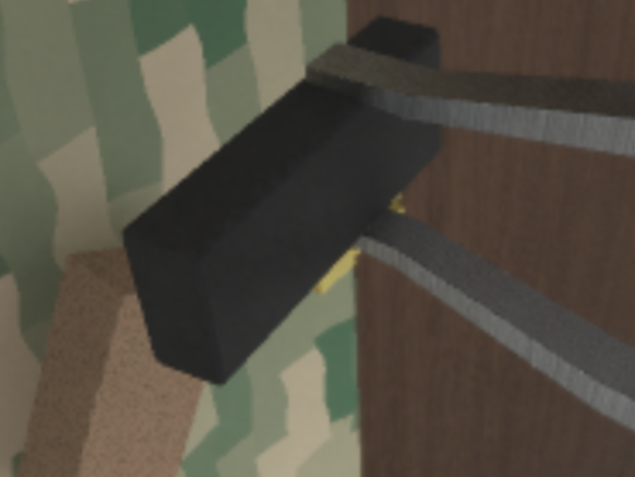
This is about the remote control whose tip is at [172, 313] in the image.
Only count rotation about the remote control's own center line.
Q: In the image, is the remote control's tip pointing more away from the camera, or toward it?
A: Toward

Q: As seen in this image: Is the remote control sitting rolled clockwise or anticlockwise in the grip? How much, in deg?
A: 6° anticlockwise

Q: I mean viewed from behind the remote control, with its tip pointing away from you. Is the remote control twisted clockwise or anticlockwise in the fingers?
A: Clockwise

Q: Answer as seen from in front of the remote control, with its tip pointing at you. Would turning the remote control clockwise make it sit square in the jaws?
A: Yes
